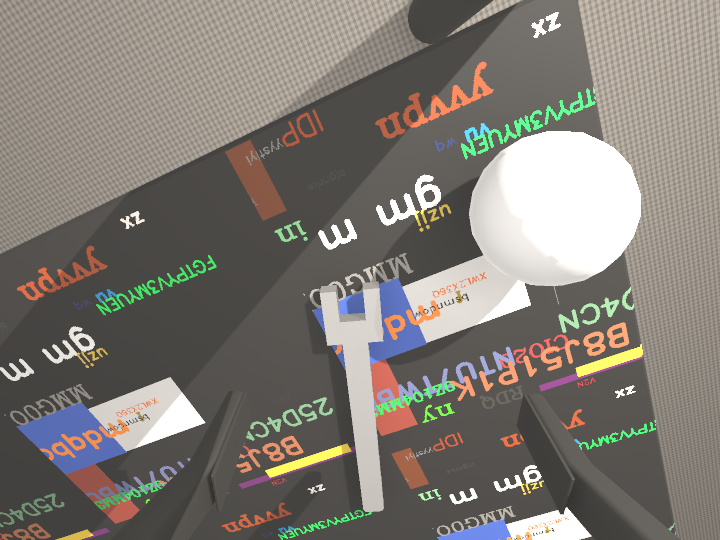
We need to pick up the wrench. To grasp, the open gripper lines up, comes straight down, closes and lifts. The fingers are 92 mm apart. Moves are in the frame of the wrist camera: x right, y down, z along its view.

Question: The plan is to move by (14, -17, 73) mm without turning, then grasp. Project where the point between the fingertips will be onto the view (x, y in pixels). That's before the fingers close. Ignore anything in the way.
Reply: (402, 327)

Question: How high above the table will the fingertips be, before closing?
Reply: 2 mm

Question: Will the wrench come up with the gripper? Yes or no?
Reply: Yes
